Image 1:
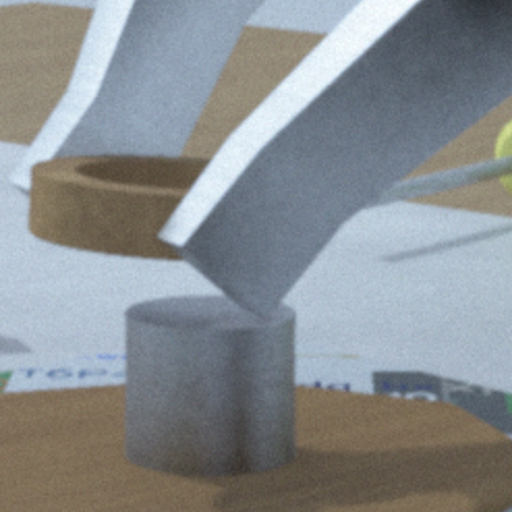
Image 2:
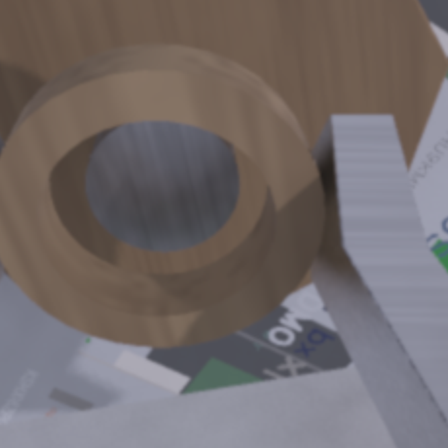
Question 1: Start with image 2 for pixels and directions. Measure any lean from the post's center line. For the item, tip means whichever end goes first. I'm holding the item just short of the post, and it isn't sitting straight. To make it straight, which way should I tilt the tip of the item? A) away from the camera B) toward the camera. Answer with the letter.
A
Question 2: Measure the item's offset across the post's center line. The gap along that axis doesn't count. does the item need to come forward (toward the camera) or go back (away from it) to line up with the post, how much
back, 5.5 mm
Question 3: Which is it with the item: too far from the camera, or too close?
Too close to the camera, 5.5 mm.
